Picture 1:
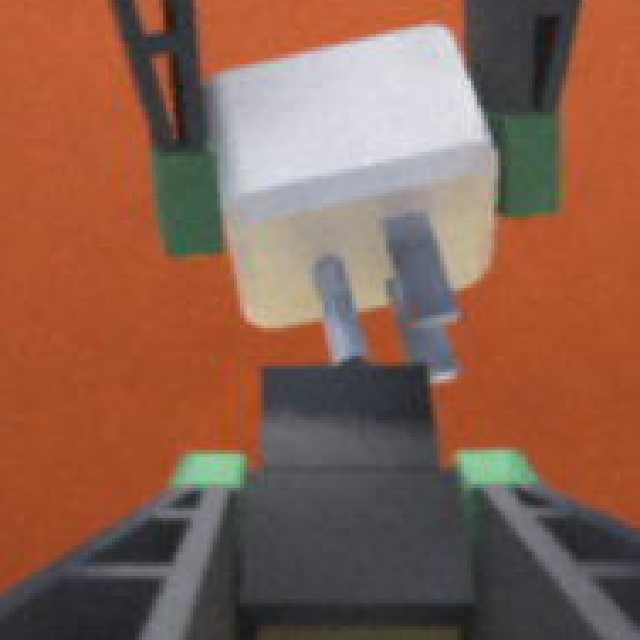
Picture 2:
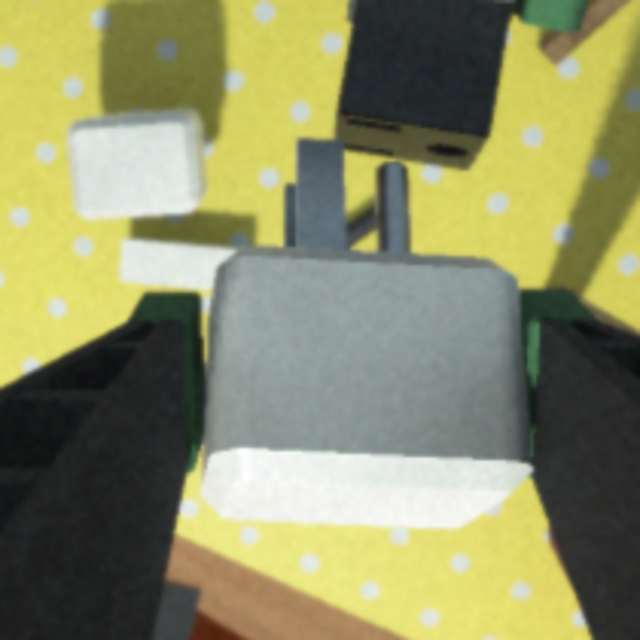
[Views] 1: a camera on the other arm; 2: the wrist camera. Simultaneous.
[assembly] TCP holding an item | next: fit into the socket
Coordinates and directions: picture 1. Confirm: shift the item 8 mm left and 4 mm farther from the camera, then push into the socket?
Not yet. Tilt the item's back end 9° right and 15° farther from the camera, pivoting on its leading end. Twist it 7° counterclockwise, as seen from its back end. Then make that move, and slide it straight in.
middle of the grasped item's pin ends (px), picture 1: (397, 360)
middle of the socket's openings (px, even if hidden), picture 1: (342, 417)
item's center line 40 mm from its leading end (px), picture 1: (337, 148)
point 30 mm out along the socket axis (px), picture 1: (335, 284)
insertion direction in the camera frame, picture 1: [-0.04, 0.71, -0.71]
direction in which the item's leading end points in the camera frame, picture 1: [0.15, 0.85, -0.51]
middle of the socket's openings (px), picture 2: (405, 144)
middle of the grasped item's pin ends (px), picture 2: (349, 165)
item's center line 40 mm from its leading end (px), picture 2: (354, 446)
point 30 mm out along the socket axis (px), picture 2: (369, 349)
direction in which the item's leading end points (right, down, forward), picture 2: [0.03, -0.93, 0.37]
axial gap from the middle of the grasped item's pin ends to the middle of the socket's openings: 6 mm
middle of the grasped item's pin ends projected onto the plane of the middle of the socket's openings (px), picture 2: (356, 125)
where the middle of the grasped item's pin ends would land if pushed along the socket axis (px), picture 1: (400, 388)

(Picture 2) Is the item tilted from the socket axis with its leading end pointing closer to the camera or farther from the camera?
farther

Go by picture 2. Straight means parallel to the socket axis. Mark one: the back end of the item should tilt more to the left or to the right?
left
